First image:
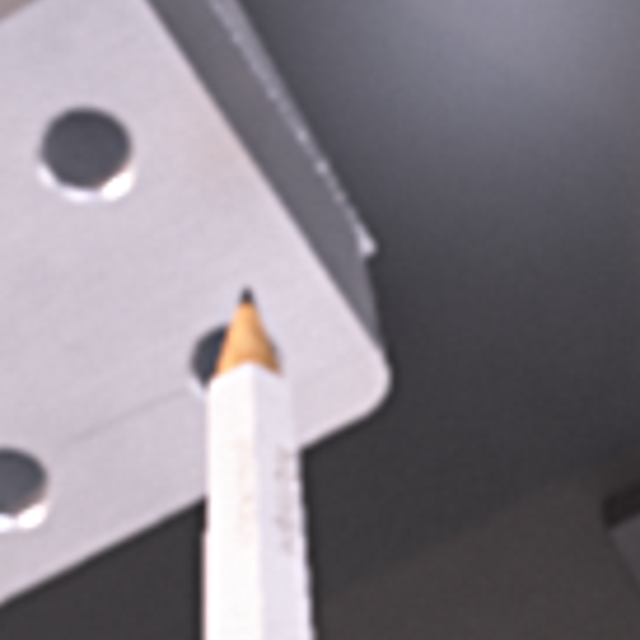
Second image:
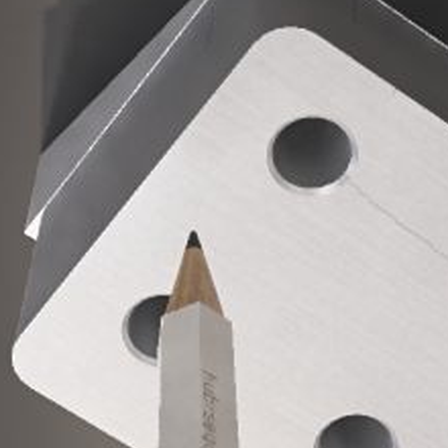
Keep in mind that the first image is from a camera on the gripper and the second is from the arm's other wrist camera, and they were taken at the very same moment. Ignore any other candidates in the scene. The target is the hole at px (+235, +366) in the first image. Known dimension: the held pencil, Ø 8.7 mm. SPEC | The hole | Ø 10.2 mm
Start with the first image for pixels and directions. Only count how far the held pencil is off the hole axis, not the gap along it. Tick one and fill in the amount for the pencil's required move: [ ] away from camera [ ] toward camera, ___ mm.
Away from camera, 16 mm
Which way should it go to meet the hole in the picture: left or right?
Left
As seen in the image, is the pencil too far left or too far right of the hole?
Too far right
